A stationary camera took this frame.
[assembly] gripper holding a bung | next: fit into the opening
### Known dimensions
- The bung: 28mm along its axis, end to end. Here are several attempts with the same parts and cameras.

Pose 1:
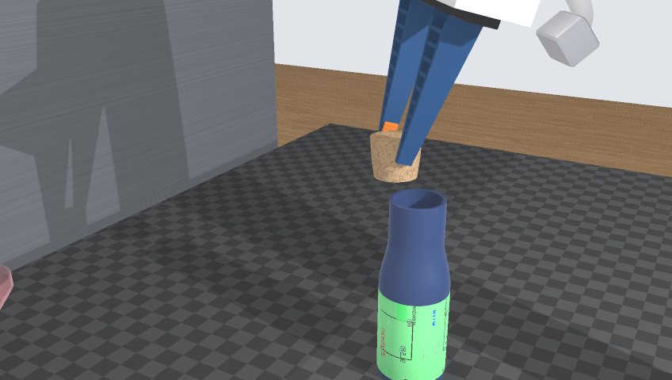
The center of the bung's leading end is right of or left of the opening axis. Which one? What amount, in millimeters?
16 mm left
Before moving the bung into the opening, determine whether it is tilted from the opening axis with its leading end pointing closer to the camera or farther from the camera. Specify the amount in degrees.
3.4° closer
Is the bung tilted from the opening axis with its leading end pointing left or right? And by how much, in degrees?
1.1° right
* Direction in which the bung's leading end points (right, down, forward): [0.02, 0.95, 0.31]

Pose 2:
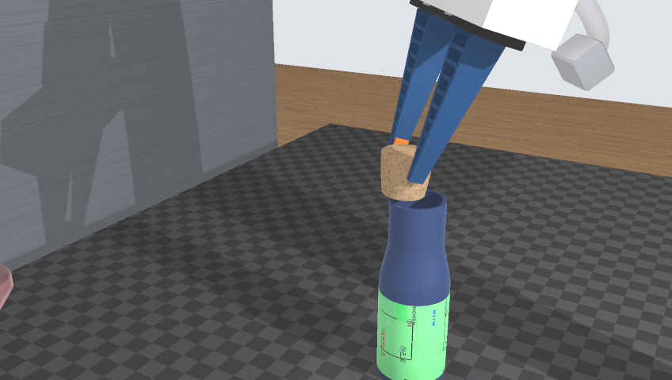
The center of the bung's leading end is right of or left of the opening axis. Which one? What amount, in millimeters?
10 mm left
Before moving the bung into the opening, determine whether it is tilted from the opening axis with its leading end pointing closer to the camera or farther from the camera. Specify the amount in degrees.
2.3° farther
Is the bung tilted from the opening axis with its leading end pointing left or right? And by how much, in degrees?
3.9° left
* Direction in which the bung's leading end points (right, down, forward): [-0.06, 0.91, 0.41]

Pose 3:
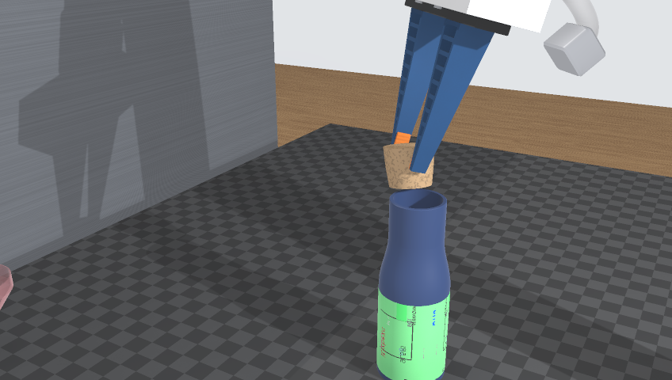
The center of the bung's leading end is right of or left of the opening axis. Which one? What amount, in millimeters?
6 mm left
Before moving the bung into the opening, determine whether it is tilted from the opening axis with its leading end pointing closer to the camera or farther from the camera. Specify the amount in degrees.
11.3° closer
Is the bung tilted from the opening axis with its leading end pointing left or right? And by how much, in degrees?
5.0° right
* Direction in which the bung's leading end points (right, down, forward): [0.07, 0.98, 0.17]

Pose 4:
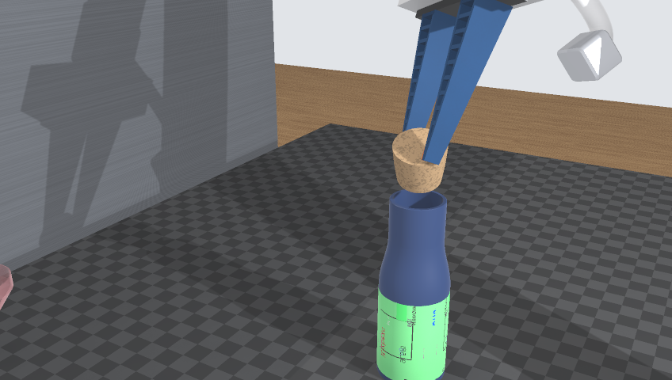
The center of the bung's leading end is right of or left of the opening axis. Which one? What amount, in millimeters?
0 mm
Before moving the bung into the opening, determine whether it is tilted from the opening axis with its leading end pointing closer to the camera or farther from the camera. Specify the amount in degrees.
24.9° farther
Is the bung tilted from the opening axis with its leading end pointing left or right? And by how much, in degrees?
0.8° right
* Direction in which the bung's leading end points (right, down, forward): [0.08, 0.69, 0.72]

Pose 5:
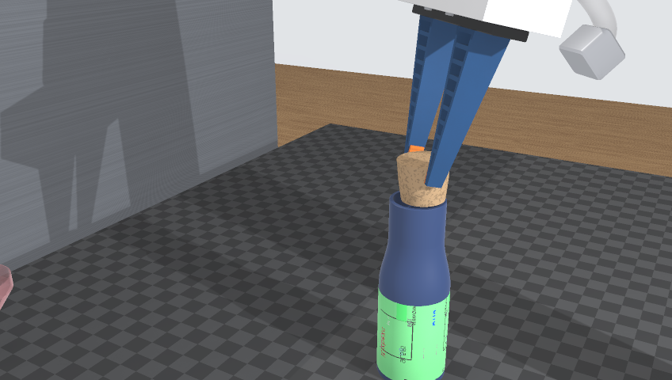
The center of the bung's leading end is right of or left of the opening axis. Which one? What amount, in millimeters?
3 mm right
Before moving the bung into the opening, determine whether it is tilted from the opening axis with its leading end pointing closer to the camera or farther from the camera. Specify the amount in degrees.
0.1° closer
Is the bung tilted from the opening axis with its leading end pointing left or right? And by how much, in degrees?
2.1° right
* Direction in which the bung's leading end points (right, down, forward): [0.04, 0.93, 0.36]
